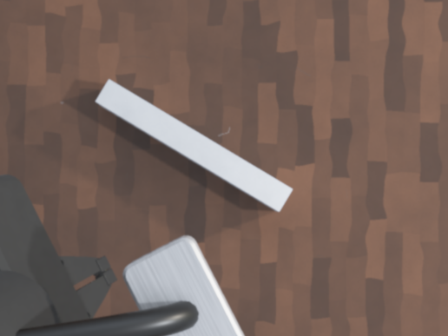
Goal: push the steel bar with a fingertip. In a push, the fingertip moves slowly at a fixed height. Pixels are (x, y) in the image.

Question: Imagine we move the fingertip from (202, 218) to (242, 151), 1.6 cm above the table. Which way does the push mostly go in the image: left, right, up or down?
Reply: up

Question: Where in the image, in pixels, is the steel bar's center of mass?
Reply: (194, 146)

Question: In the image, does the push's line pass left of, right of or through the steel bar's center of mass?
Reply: Right of it

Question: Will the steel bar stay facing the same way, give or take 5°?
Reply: No
